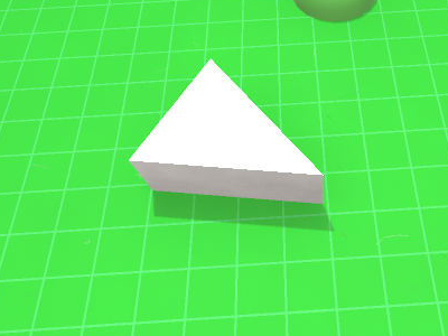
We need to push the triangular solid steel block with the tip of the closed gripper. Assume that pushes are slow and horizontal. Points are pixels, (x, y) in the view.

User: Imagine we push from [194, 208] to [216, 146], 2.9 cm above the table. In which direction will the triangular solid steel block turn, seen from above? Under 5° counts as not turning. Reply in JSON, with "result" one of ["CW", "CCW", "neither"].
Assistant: {"result": "neither"}
